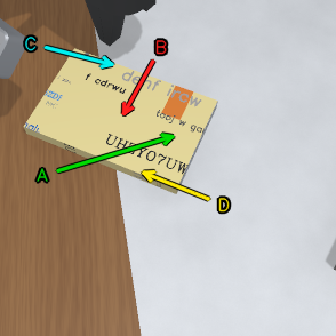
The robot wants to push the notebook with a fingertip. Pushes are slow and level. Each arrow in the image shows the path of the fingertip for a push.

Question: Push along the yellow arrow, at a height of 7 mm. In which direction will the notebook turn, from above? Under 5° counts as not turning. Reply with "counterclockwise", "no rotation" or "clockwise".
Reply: clockwise
